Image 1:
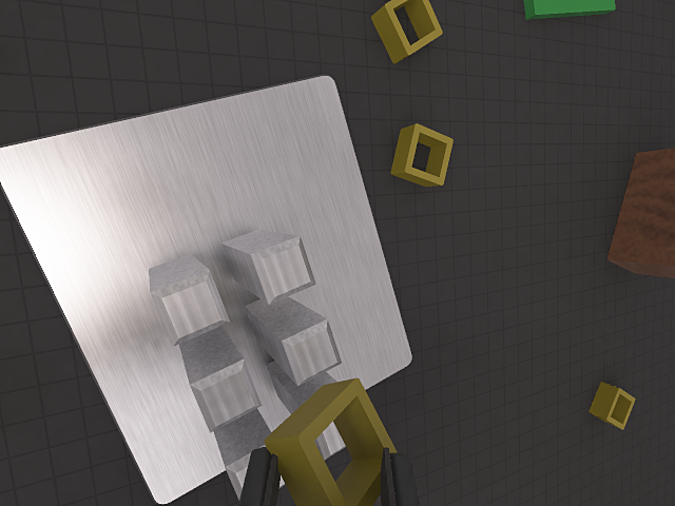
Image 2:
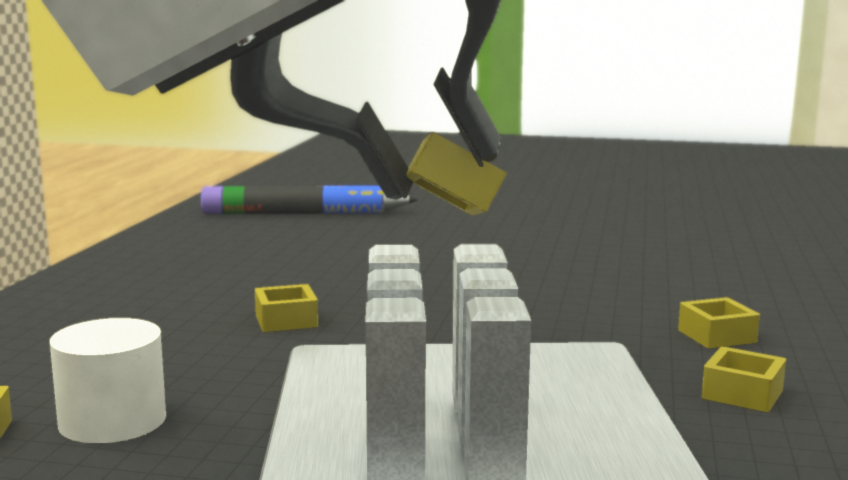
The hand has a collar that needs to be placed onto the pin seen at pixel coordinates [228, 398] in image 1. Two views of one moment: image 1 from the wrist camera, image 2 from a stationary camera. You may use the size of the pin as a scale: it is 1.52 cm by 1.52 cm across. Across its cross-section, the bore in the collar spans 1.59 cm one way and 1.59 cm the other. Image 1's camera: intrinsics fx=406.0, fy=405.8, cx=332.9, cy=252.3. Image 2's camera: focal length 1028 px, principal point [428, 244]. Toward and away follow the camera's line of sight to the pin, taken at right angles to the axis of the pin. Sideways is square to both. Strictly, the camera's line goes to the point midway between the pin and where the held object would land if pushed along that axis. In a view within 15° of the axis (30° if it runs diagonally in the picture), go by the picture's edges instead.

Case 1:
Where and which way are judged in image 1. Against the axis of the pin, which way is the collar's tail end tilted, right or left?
Right

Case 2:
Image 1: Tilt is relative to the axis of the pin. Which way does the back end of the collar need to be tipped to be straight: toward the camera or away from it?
The back end needs to be tipped away from the camera.

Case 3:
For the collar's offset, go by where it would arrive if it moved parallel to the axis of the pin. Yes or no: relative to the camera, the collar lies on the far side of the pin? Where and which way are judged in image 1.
Yes

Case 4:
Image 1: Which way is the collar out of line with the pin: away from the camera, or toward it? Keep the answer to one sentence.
It is out of line away from the camera.

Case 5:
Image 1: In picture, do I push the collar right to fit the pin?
No

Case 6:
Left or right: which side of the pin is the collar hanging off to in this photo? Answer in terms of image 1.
right
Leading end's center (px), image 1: [318, 452]
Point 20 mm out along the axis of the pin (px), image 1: [245, 435]
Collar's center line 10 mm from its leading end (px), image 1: [348, 450]
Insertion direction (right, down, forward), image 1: [-0.42, -0.09, 0.90]
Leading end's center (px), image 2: [443, 194]
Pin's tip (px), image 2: [394, 274]
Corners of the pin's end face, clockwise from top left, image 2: [374, 269], [413, 269], [414, 280], [374, 280]
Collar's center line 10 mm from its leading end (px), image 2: [460, 161]
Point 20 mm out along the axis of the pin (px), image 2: [394, 205]
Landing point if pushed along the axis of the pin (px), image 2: [442, 284]
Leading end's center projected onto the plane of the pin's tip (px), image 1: [284, 405]

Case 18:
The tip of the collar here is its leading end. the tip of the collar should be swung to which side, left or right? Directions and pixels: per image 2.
right
